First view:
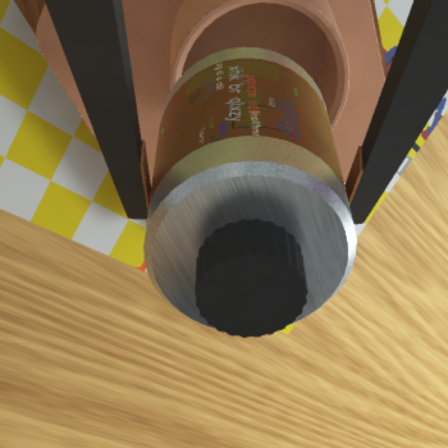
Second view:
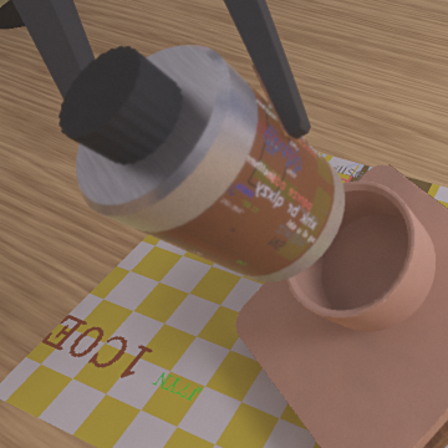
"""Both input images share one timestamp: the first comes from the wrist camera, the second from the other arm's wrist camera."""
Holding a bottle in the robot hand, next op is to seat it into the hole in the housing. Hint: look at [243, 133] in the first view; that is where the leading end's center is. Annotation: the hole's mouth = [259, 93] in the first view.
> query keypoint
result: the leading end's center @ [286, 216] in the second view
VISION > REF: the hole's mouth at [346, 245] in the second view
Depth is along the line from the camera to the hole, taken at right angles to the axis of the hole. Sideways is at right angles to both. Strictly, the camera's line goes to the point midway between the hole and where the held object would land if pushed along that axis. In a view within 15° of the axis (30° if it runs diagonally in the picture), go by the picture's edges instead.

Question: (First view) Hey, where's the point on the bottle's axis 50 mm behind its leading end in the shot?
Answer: [248, 235]
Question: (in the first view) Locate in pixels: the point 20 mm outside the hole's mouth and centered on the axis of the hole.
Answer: [264, 124]
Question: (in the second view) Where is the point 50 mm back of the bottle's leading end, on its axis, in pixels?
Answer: [177, 143]
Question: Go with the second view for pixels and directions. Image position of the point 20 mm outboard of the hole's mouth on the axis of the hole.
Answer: [323, 228]
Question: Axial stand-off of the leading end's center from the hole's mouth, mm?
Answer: 32 mm
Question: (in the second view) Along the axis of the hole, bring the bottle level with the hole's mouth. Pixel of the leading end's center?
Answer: [327, 246]
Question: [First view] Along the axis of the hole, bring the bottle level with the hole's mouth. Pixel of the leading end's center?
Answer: [237, 82]
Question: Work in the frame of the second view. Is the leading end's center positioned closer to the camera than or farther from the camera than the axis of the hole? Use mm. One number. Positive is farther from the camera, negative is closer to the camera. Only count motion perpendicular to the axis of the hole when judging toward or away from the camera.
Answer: 7
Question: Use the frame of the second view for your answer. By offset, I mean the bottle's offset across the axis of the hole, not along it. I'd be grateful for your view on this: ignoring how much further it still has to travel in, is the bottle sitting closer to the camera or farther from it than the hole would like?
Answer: farther
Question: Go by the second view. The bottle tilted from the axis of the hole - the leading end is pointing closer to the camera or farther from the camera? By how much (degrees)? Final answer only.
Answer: closer, 3 degrees
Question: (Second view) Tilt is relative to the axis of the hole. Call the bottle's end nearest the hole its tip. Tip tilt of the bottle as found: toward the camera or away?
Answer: As found, the tip is tilted 3° toward the camera.
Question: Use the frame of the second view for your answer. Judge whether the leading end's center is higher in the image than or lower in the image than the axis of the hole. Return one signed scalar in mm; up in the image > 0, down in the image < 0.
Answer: -5
